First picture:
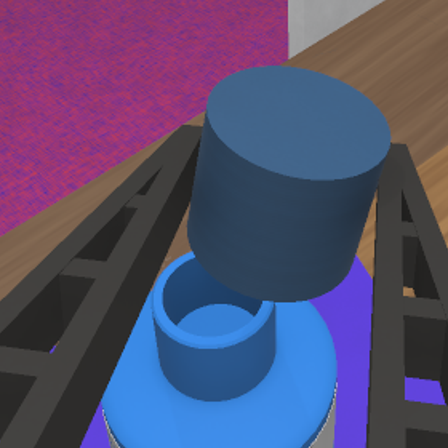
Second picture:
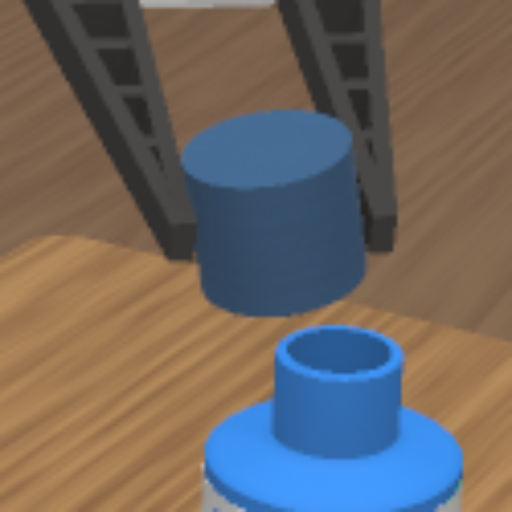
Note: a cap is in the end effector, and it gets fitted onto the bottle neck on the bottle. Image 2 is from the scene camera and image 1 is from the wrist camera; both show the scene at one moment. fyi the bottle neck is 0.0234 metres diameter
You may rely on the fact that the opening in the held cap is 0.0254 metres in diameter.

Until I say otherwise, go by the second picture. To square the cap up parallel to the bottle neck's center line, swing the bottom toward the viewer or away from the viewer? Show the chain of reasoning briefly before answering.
Bottom at (284, 275)
20 mm back along its center line: (270, 177)
If it were straight, that would be at (289, 172)
The difference has a component of 4.5 px toward the viewer
At about 2.03 px/mm, that's 4.5 / 2.03 = 2.2 mm
Its rear end leans asin(2.2 / 20) = 6° that way, so its bottom points away from the viewer
Final answer: Toward
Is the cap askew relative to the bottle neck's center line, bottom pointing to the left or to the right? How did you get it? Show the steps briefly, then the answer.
Bottom at (284, 275)
20 mm back along its center line: (270, 177)
If it were straight, that would be at (289, 172)
The difference has a component of 18.1 px to the left
At about 5.67 px/mm, that's 18.1 / 5.67 = 3.2 mm
Its rear end leans asin(3.2 / 20) = 9° that way, so its bottom points to the right
Final answer: Right
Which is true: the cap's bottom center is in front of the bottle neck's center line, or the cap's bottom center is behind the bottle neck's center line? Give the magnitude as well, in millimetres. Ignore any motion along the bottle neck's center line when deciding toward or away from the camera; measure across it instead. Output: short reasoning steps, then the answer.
The second picture: bottom at (284, 275), bottle neck at (339, 350)
The first picture: bottom at (271, 235), bottle neck at (213, 292)
Let g be the gap along the axis, d the offset away from the second picture's camera, and s the offset to the right in the second picture
s ≈ -10.6 mm
In the second picture it looks 13.0 mm out along the axis: 0.91 g + 0.42 d + 0.01 s = 13.0
In the first picture it looks 8.5 mm out along the axis: 0.64 g - 0.68 d + 0.37 s = 8.5
Solving: g = 15.9 mm, d = -3.3 mm
Final answer: 3.3 mm in front
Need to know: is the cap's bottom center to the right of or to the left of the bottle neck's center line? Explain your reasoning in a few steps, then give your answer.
Bottom at (284, 275), bottle neck at (339, 350)
Gap along the axis ≈ 16.0 mm
Pushed straight on, it lands at (280, 356)
Its miss has a component of 58.7 px to the left
Scale that way ≈ 5.51 px/mm
Offset = 58.7 / 5.51 = 10.7 mm
Final answer: Left
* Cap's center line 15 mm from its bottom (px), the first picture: (286, 169)
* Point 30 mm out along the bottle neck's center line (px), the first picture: (203, 173)
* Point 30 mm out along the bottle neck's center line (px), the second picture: (347, 198)
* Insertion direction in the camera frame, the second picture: [-0.06, 0.95, 0.29]
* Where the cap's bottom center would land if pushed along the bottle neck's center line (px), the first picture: (272, 295)
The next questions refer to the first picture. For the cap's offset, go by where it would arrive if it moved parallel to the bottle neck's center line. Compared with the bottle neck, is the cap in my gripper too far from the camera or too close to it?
It's too close to the camera.
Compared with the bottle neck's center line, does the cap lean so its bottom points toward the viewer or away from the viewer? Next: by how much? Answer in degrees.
2° toward
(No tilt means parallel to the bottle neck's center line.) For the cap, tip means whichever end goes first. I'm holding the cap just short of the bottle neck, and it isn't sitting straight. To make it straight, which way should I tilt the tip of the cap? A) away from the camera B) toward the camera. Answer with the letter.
A
